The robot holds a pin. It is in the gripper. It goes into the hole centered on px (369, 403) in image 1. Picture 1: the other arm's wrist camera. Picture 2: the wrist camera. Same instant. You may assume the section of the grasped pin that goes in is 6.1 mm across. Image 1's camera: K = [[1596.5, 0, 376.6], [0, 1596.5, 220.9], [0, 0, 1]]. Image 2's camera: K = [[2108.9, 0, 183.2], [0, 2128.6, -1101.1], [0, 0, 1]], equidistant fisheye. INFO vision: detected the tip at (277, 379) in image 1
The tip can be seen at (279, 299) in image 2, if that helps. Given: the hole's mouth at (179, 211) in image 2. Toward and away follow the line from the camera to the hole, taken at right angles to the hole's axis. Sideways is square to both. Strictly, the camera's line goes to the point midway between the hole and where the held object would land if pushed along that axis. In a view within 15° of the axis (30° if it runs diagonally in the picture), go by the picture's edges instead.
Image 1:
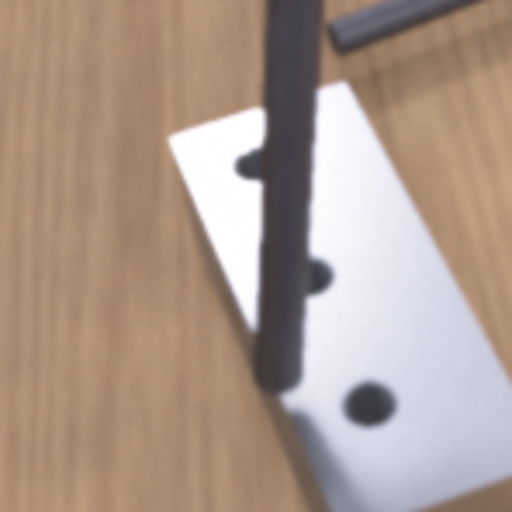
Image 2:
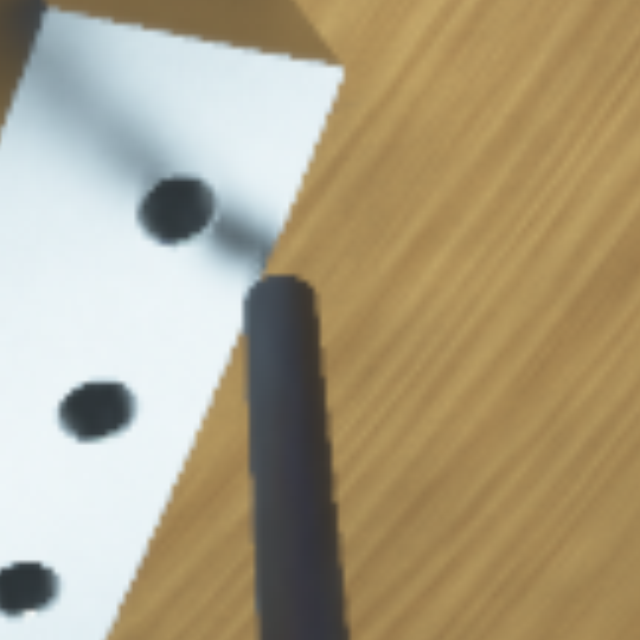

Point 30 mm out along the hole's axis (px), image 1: (351, 244)
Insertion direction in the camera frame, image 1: [0.06, 0.65, 0.76]
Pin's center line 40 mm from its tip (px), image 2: (302, 632)
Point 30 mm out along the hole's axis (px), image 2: (282, 406)
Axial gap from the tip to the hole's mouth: 4.4 mm
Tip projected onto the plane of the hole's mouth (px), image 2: (265, 273)
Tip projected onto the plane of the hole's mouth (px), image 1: (281, 400)
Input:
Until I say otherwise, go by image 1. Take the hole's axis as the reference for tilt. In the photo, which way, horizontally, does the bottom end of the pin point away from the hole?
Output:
Left
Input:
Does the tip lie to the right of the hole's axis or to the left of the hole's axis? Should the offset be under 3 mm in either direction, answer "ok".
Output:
Left
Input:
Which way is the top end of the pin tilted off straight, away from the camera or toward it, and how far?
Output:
Away from the camera, 11.7 degrees
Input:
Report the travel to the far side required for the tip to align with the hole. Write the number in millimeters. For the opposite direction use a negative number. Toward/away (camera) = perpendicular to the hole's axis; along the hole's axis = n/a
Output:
-2.4
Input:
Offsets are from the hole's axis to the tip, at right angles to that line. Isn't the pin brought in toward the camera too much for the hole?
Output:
No
